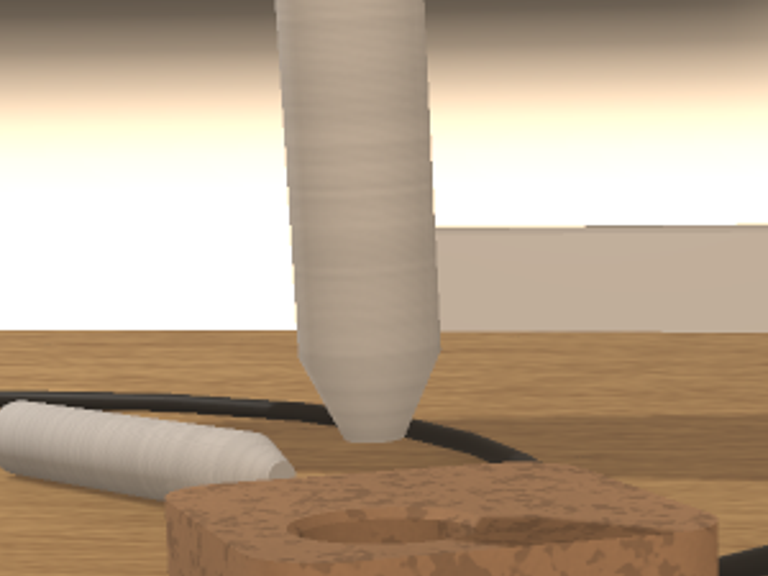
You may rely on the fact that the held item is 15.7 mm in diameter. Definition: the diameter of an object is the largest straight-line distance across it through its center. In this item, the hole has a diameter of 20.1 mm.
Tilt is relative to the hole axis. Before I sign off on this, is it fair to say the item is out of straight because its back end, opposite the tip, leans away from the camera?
No
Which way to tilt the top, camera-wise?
Away from the camera.
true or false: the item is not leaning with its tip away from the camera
false
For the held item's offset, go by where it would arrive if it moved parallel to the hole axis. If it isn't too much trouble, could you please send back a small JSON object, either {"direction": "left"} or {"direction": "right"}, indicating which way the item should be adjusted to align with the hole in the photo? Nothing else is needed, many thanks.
{"direction": "right"}
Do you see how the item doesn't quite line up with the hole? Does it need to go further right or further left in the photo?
It needs to go further right.
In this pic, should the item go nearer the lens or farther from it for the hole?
Nearer
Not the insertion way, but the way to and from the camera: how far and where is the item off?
6 mm too far from the camera
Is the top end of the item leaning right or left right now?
Left
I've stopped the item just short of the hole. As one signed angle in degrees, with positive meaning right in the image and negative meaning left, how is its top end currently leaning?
-2°
